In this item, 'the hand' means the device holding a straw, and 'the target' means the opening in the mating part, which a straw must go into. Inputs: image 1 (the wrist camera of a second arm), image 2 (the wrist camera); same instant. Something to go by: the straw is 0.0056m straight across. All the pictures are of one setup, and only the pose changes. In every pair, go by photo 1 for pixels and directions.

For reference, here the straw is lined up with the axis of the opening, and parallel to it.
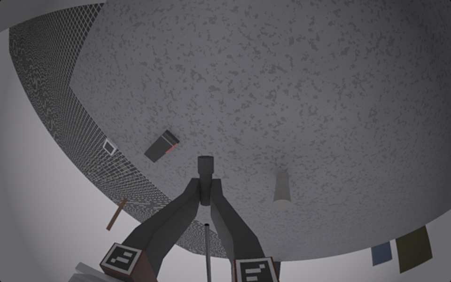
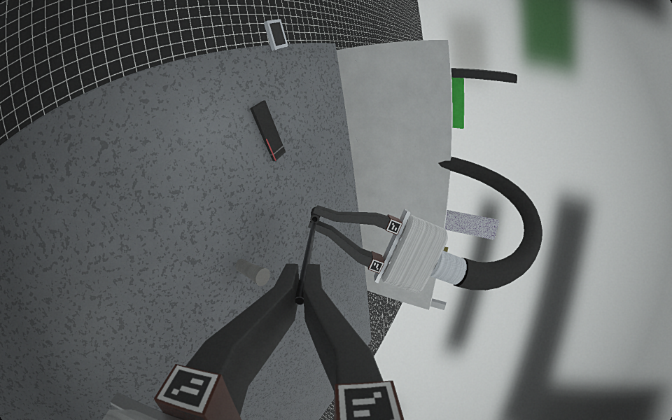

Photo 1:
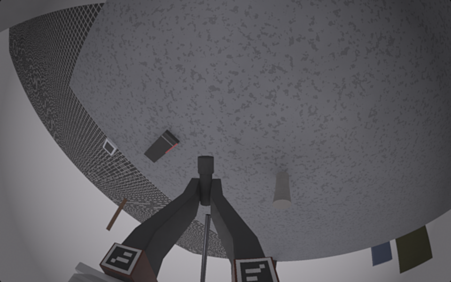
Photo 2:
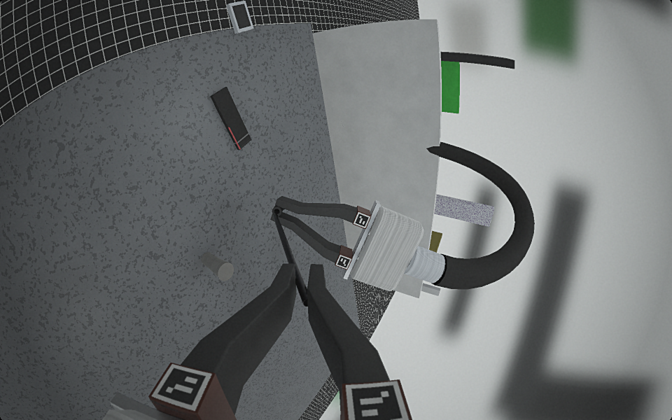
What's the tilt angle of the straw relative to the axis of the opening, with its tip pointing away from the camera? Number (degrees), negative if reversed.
15
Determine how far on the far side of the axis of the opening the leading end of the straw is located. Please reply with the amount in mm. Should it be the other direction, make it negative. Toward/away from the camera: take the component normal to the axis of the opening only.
-1.6
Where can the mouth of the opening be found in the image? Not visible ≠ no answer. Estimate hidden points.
(206, 203)
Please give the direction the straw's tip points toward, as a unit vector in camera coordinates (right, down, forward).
[0.10, -0.98, 0.20]
